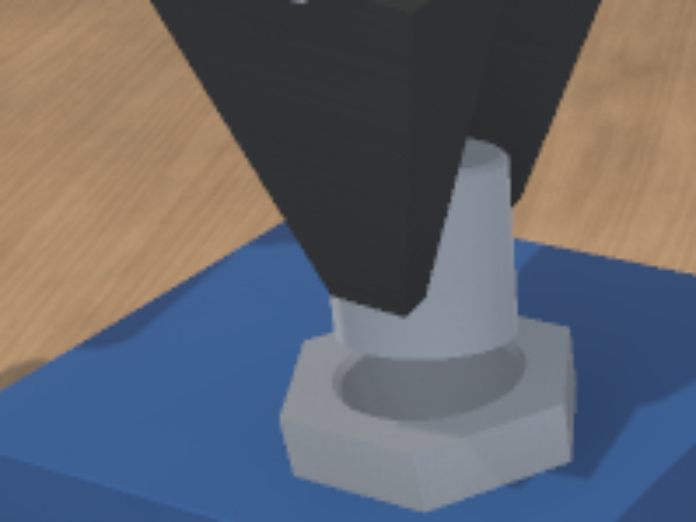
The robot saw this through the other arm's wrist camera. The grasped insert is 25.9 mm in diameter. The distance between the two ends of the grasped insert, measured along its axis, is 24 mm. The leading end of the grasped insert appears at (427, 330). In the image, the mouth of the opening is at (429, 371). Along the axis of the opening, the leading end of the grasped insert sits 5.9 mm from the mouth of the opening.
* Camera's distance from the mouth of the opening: 24.2 cm
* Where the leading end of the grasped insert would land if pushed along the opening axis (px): (434, 368)
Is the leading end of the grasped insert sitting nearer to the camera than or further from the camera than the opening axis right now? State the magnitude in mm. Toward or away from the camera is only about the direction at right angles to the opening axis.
0.7 mm further
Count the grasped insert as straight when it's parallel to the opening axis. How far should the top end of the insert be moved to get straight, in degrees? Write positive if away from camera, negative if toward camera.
-8.8°
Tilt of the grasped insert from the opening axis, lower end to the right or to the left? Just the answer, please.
Left
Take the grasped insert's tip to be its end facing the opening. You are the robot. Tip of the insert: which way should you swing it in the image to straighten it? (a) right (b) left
a
